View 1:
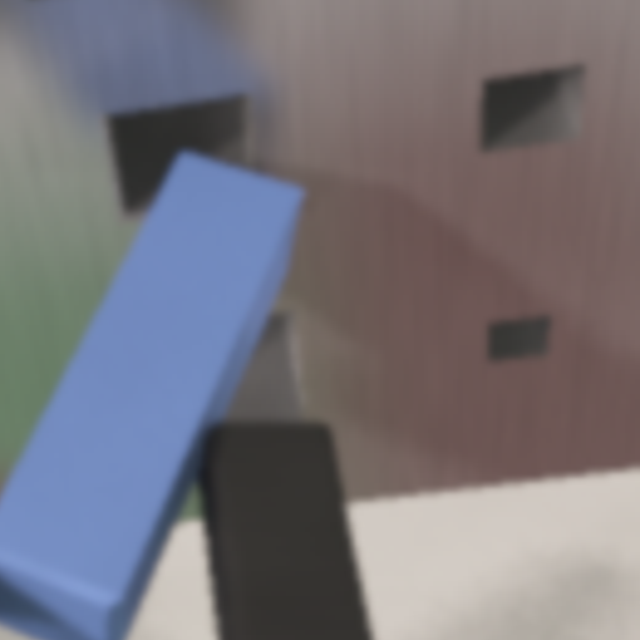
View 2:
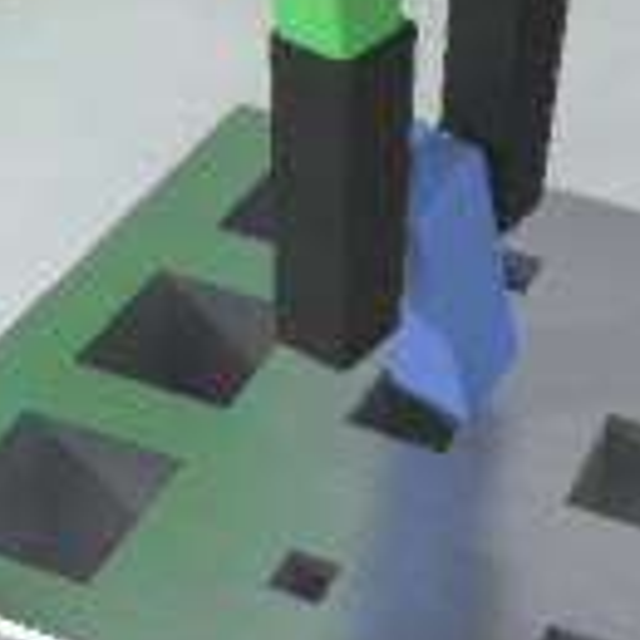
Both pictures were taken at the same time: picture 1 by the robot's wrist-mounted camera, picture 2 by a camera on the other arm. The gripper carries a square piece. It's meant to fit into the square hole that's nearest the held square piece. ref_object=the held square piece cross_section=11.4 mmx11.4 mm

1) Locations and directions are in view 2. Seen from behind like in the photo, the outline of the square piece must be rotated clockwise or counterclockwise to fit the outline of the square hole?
counterclockwise

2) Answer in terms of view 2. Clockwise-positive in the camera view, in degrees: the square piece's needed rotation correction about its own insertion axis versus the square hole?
-11°

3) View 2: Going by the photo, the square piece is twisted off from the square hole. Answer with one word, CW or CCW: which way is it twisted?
CW

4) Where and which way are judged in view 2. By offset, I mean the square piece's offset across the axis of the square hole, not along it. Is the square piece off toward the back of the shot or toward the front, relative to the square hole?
Toward the back

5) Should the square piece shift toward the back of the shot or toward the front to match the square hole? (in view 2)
Toward the front

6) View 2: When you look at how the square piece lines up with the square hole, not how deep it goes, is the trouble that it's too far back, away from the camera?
Yes

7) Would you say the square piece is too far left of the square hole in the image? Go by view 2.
No

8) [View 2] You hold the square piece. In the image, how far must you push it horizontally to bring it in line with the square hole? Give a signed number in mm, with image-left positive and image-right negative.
+4.9 mm

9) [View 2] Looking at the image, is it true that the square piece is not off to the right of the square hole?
No

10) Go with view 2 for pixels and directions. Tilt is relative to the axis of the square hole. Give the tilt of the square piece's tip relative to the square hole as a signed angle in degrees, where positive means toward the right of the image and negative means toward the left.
+9°

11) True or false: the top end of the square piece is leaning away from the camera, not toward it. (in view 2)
False

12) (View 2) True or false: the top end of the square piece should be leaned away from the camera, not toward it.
True

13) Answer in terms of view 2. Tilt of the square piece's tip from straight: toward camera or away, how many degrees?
Away, 24°
